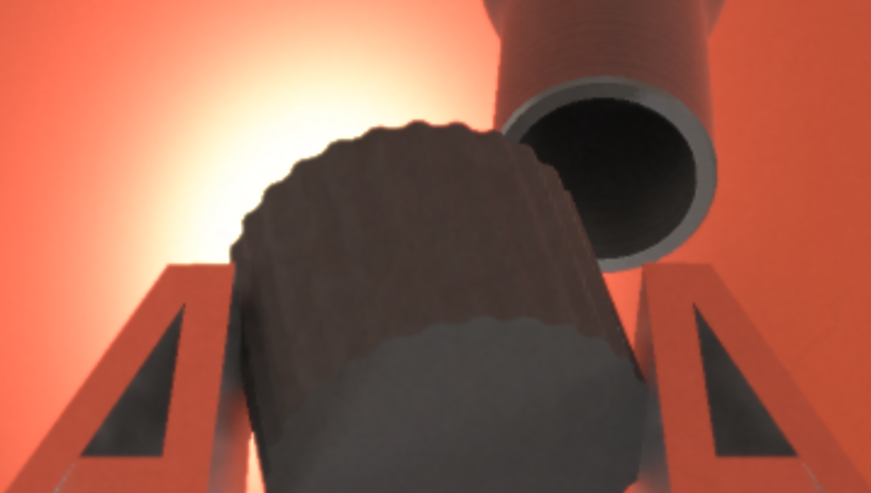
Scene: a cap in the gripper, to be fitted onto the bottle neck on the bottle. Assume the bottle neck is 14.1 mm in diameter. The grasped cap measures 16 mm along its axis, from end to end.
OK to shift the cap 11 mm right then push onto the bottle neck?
Not yet. Tilt the cap's rear end 16° left and 6° to the near side, pivoting on its leading end. Then make that move, and guide it straight on.
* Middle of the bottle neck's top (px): [602, 181]
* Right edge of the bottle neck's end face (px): [716, 189]
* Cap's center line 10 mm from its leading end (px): [440, 389]
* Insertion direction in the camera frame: [0.07, -0.65, 0.76]
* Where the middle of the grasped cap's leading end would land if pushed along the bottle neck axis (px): [419, 168]
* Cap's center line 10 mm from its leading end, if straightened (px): [387, 374]
